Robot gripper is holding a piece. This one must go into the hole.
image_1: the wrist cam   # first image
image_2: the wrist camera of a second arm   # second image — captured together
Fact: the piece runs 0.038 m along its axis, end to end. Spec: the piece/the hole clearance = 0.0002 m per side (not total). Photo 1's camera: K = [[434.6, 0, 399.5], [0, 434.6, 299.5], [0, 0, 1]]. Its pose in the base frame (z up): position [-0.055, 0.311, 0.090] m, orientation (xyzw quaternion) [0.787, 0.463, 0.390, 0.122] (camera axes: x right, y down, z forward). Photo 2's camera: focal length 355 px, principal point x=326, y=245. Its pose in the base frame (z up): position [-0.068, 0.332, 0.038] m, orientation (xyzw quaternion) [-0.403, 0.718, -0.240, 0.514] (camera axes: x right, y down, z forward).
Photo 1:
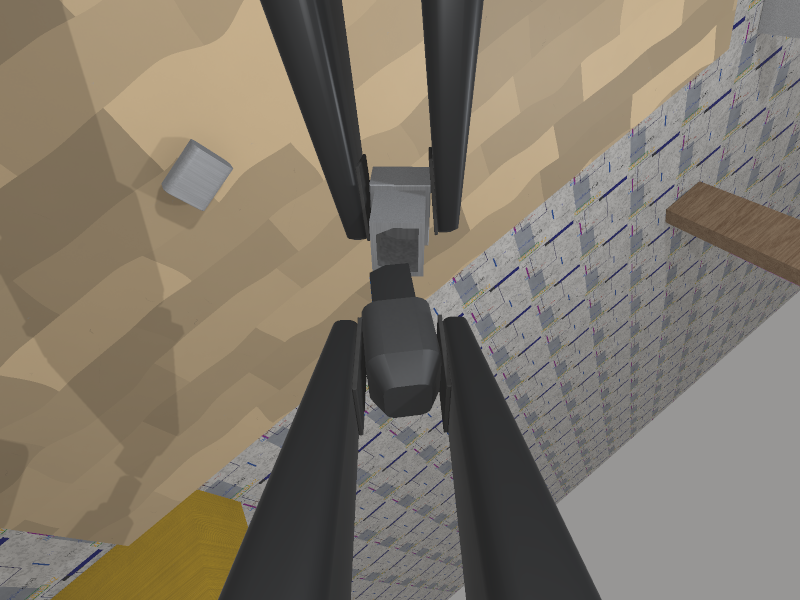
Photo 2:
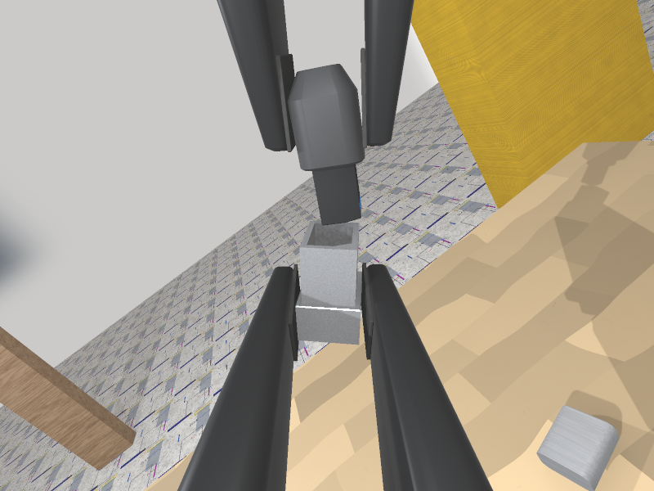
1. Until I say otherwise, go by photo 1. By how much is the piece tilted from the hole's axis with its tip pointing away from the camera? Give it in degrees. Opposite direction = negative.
-1
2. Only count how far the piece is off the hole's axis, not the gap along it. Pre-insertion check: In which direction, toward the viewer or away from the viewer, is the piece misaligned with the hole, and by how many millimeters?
Away from the viewer, 10.1 mm
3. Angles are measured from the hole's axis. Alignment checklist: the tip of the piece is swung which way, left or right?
left
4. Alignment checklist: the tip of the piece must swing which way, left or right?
right
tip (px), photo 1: x=389, y=283
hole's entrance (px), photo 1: x=397, y=250
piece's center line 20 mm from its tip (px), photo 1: x=398, y=338
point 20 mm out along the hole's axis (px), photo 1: x=392, y=303
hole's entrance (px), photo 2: x=331, y=234
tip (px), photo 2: x=342, y=215
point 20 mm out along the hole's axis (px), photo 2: x=332, y=156
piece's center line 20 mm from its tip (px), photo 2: x=331, y=143
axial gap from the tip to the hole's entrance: 1.6 mm
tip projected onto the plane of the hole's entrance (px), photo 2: x=342, y=220
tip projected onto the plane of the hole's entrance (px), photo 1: x=390, y=279
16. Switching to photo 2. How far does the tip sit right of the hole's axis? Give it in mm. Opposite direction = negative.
3.0
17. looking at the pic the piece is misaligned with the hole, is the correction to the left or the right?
to the left
